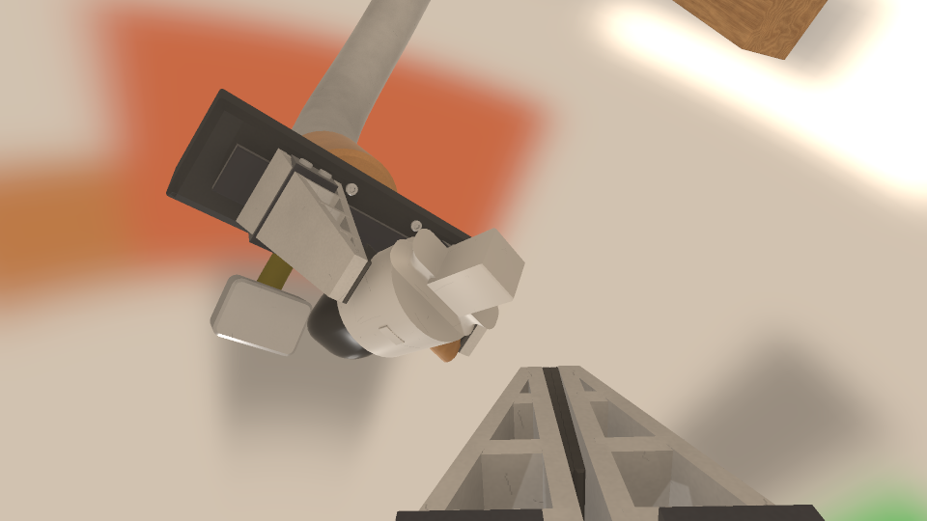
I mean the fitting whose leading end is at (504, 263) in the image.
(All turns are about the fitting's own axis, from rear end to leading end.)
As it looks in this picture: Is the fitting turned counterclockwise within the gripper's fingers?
No
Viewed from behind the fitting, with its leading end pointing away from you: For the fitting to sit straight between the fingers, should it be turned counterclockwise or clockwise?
Clockwise
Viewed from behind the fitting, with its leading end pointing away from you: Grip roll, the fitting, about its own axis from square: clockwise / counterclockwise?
Counterclockwise
